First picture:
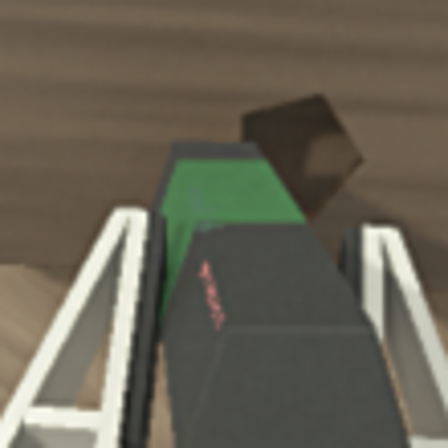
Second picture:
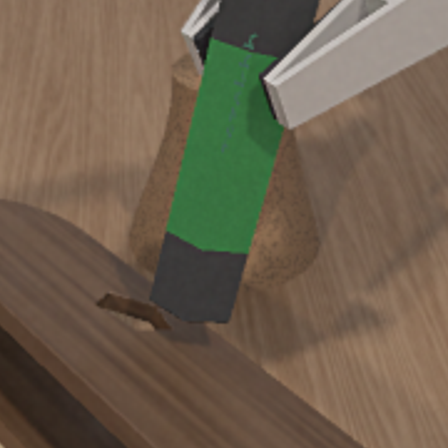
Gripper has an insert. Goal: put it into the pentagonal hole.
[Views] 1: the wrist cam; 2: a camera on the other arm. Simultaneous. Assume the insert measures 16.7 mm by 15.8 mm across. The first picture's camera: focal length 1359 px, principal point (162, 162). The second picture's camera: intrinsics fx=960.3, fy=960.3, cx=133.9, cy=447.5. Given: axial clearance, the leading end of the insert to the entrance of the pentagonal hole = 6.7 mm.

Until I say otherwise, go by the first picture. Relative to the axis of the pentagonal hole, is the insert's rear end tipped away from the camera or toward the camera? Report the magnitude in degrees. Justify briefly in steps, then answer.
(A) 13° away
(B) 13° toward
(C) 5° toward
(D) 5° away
If it were straight, the insert would be seen about 17° from end-on
It's seen about 12° from end-on
Its rear end leans 17 - 12 = 5° toward the camera, so its leading end points away from the camera
Final answer: C

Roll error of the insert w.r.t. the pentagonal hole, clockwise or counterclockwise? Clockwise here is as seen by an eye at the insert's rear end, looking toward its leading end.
Clockwise

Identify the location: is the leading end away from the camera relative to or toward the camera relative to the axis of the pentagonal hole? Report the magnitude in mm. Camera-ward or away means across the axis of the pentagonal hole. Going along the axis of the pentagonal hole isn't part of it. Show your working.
The first picture: leading end at (212, 195), pentagonal hole at (296, 157)
The second picture: leading end at (191, 308), pentagonal hole at (134, 311)
Let g be the gap along the axis, d the offset away from the first picture's camera, and s the offset to the right in the first picture
s ≈ -11.3 mm
In the first picture it looks 2.8 mm out along the axis: 0.27 g + 0.96 d + 0.11 s = 2.8
In the second picture it looks 4.7 mm out along the axis: 0.94 g + 0.27 d + 0.2 s = 4.7
Solving: g = 6.7 mm, d = 2.3 mm
Final answer: 2.3 mm away

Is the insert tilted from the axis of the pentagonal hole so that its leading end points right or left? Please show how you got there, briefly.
Leading end at (212, 195)
50 mm back along its center line: (250, 298)
If it were straight, that would be at (207, 352)
The difference has a component of 46.9 px right
At about 10.77 px/mm, that's 46.9 / 10.77 = 4.4 mm
Its rear end leans asin(4.4 / 50) = 5° that way, so its leading end points left
Final answer: Left

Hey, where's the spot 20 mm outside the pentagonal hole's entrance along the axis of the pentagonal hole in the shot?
(304, 202)

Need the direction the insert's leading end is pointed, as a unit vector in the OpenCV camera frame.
[-0.03, -0.17, 0.99]

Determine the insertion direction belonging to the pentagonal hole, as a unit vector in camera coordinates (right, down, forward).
[0.04, -0.27, 0.96]

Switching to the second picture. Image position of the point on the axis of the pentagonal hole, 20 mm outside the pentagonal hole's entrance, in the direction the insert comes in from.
(168, 222)

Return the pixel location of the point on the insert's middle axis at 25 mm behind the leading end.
(222, 186)

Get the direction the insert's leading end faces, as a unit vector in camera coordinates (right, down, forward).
[-0.21, 0.85, 0.48]

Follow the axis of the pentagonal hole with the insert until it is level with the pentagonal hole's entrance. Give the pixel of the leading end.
(179, 337)

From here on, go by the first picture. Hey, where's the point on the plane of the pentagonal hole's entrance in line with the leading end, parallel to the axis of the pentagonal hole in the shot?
(212, 180)
